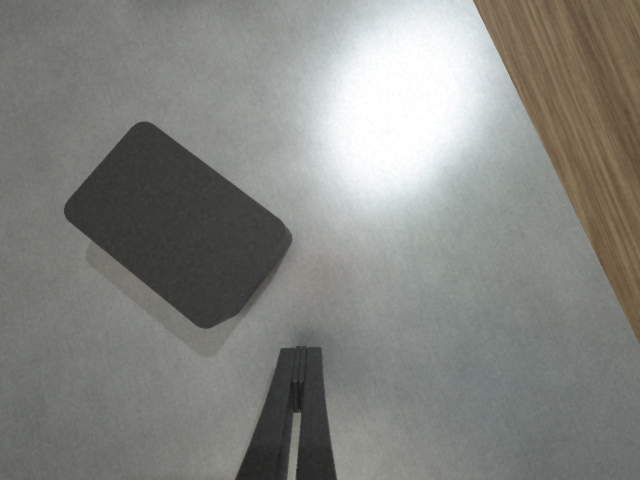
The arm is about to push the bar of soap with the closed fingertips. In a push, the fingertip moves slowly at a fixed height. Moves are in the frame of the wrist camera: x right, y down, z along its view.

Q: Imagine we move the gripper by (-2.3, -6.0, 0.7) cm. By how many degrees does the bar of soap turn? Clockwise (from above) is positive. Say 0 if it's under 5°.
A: -24
